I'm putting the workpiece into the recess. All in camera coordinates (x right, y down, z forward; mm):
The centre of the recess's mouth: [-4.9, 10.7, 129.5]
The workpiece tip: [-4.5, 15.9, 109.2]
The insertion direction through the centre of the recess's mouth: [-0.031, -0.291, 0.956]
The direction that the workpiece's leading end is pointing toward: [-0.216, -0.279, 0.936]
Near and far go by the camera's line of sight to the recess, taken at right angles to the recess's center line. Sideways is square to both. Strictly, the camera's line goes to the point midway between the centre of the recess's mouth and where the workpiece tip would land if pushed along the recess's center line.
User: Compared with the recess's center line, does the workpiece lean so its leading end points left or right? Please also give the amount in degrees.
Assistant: 11° left

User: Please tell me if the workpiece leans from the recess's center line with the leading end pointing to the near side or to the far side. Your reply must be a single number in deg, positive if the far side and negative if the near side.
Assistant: 1

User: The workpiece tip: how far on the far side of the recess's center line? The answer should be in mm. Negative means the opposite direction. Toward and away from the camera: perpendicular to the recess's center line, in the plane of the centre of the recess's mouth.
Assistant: -1
